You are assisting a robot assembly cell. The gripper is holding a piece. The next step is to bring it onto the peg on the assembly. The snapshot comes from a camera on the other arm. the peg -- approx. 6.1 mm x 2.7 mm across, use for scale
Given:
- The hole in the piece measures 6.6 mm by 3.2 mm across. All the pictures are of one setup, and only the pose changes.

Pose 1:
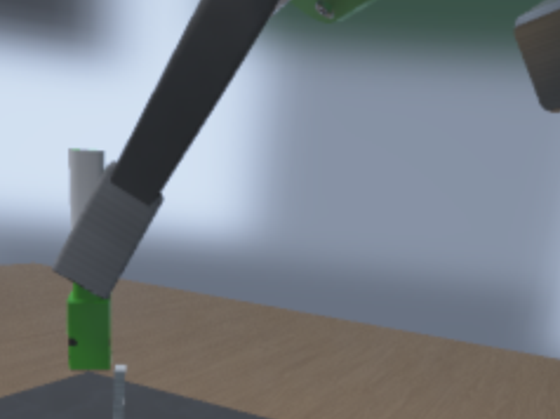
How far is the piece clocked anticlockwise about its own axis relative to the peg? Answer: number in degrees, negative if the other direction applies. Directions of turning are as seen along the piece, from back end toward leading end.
0
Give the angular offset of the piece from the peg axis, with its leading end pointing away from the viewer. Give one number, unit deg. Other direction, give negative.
3
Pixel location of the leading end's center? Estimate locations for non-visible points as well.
(91, 362)
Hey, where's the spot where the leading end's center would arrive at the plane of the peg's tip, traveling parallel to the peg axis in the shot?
(91, 375)

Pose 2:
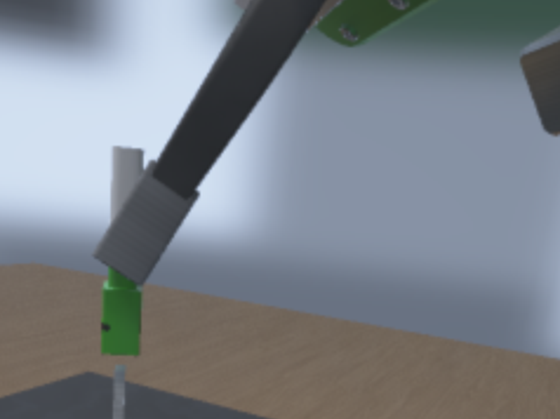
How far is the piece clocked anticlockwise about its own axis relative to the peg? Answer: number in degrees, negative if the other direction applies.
0
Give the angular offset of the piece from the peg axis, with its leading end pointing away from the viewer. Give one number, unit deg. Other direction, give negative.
0
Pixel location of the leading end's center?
(120, 349)
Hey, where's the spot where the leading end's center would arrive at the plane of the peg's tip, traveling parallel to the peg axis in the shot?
(120, 367)

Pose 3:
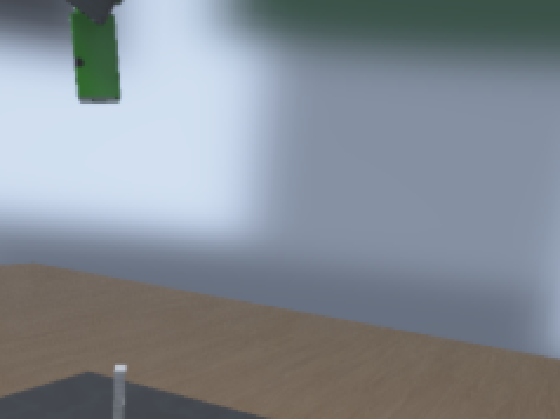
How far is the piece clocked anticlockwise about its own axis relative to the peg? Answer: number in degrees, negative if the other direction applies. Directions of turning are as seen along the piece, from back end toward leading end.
3
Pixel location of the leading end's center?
(99, 101)
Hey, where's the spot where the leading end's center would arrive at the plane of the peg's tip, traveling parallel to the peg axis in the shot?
(92, 366)

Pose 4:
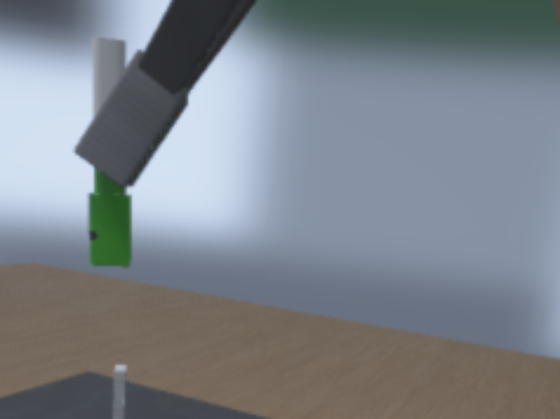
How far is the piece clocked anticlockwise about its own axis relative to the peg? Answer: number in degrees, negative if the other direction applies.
-1
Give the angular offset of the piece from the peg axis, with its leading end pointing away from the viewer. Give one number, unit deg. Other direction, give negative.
0
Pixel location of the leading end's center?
(111, 262)
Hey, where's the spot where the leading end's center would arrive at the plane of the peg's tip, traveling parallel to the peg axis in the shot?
(107, 367)

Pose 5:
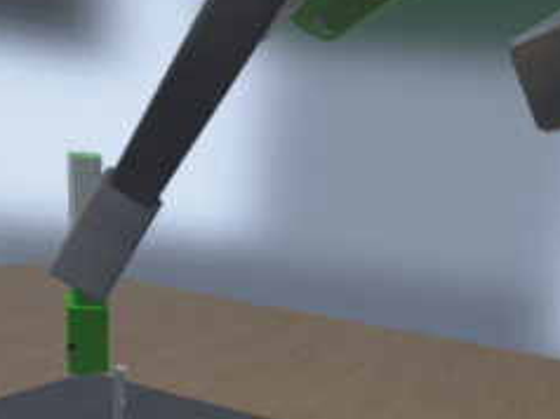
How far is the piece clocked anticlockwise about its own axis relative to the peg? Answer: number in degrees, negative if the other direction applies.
6
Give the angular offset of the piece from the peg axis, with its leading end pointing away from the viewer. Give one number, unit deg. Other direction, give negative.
8
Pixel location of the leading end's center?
(87, 363)
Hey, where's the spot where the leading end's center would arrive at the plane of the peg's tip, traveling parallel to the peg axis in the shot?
(87, 373)

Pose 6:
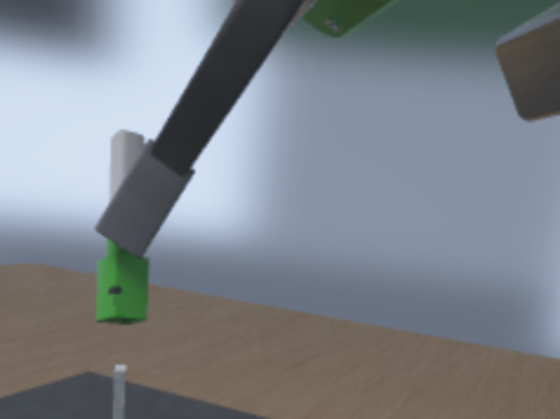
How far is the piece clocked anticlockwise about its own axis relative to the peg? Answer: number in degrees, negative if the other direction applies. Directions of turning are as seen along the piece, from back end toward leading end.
23
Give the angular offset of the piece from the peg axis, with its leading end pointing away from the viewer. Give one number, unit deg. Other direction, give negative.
-19
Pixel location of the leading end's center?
(121, 321)
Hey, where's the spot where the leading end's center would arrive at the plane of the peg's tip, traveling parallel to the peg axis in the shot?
(119, 362)
